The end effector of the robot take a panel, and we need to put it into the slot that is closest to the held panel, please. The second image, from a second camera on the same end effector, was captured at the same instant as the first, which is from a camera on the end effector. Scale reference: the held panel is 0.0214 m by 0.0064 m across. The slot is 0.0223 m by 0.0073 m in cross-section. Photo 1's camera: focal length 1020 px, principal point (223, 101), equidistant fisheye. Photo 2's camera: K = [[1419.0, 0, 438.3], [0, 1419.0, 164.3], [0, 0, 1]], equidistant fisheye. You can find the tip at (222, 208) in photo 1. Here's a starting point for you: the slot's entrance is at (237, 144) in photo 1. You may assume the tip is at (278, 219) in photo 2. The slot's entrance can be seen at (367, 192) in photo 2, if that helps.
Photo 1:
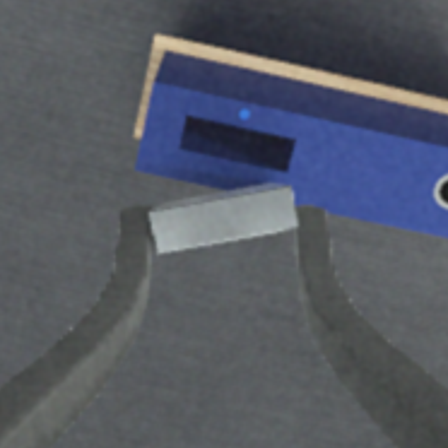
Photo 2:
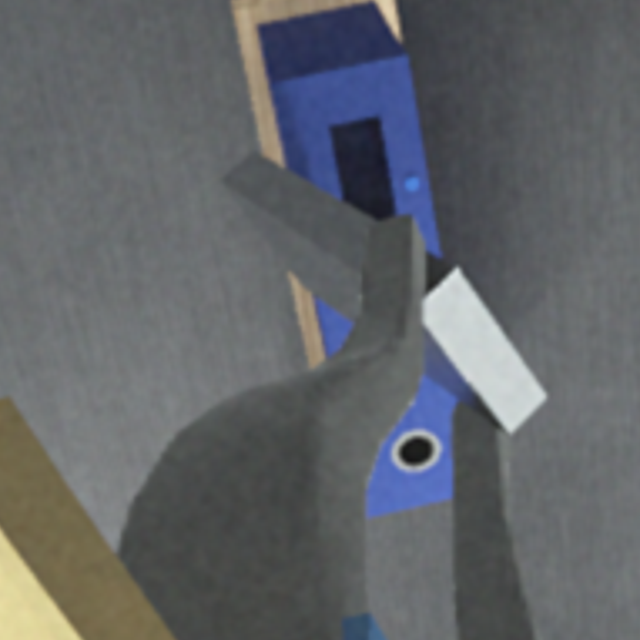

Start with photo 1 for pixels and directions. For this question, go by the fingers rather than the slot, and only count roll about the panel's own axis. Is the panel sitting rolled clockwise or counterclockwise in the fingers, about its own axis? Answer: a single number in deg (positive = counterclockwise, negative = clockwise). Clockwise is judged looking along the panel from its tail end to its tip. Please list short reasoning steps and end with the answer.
Across its tip, its midline runs from (170, 217) to (275, 198)
Square in the fingers, that would run from (169, 208) to (276, 208)
So it's rolled about 10° counterclockwise
Final answer: 10

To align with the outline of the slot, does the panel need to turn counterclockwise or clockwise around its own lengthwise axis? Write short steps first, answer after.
Across its tip, its midline runs from (170, 217) to (275, 198)
Matched to the slot, that would run from (170, 196) to (274, 220)
So it's rolled about 23° counterclockwise
Final answer: Clockwise

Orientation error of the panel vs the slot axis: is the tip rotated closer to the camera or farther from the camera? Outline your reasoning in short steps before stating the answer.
Tip at (222, 208)
50 mm back along its center line: (223, 218)
If it were straight, that would be at (213, 327)
The difference has a component of 100.9 px closer to the camera
At about 5.87 px/mm, that's 100.9 / 5.87 = 17.2 mm
Its tail end leans asin(17.2 / 50) = 20° that way, so its tip points farther from the camera
Final answer: Farther

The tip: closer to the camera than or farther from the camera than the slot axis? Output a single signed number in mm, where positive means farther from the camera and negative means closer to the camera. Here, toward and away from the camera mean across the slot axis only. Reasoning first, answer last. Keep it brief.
Photo 1: tip at (222, 208), slot at (237, 144)
Photo 2: tip at (278, 219), slot at (367, 192)
Let g be the gap along the axis, d the offset away from photo 1's camera, and s the offset to the right in photo 1
s ≈ -2.0 mm
In photo 1 it looks 13.0 mm out along the axis: 0.31 g + 0.95 d + 0.02 s = 13.0
In photo 2 it looks -0.9 mm out along the axis: 0.42 g - 0.01 d + 0.91 s = -0.9
Solving: g = 2.5 mm, d = 12.9 mm
Final answer: 12.9
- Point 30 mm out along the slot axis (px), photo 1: (234, 199)
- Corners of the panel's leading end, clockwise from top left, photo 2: (218, 180), (253, 149), (335, 257), (302, 287)
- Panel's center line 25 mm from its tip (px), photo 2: (362, 275)
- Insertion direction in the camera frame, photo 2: [-0.20, -0.38, 0.91]
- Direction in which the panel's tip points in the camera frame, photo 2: [-0.51, -0.24, 0.83]
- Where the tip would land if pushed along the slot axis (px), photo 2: (276, 212)
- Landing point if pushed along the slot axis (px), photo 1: (223, 203)

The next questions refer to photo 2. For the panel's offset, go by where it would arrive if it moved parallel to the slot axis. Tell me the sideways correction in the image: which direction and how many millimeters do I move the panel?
Right, 13.0 mm

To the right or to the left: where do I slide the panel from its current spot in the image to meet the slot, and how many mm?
To the right, 13.0 mm
